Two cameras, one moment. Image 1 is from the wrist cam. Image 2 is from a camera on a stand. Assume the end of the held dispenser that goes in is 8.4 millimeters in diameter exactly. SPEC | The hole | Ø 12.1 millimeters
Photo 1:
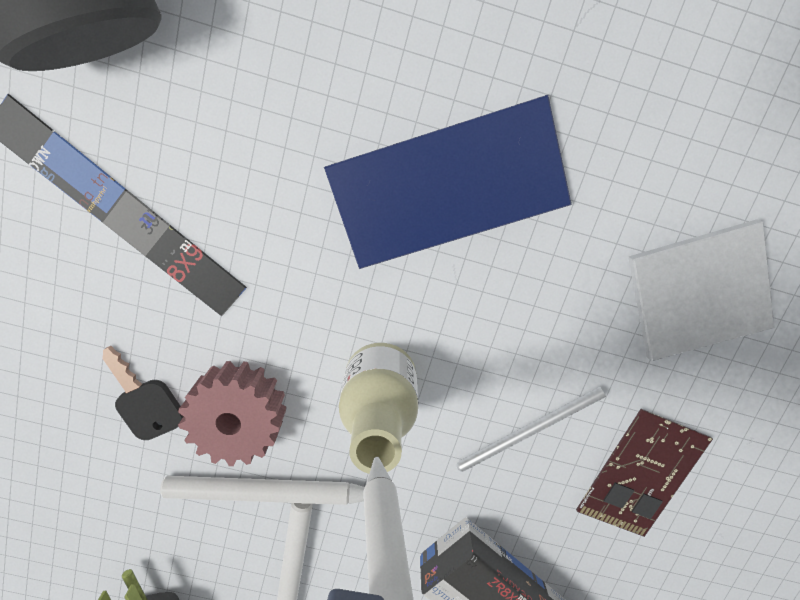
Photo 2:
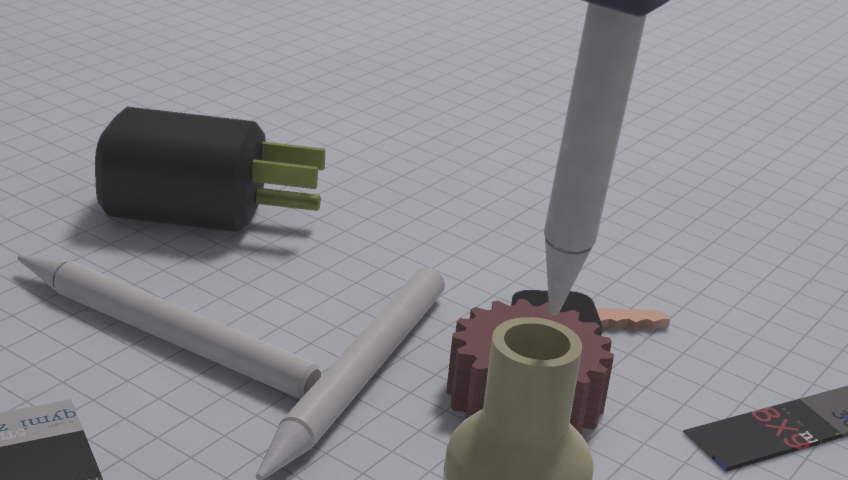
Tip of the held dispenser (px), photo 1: (376, 459)
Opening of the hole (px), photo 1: (375, 452)
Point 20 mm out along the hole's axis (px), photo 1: (372, 493)
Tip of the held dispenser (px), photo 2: (553, 312)
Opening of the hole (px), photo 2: (537, 341)
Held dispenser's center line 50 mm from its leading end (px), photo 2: (606, 61)
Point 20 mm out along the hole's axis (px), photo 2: (551, 245)
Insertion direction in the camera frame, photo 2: [-0.08, 0.87, 0.48]
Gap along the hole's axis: 7.2 mm
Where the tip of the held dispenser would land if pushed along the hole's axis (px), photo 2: (548, 346)
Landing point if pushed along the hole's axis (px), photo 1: (377, 445)
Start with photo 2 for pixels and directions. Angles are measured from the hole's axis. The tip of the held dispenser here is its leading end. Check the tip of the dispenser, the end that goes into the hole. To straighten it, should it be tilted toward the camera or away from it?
Toward the camera
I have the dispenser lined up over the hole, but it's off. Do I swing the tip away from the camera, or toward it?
Toward the camera.
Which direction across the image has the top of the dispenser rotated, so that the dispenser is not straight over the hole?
Right
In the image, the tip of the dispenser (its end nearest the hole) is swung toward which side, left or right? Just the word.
left
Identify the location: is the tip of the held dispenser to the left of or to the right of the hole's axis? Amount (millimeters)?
Right, 2.2 mm
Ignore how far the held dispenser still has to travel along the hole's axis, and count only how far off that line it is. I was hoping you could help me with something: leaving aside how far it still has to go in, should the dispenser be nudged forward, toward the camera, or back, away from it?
back
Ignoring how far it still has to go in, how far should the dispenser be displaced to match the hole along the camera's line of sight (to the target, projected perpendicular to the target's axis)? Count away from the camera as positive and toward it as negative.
+1.1 mm
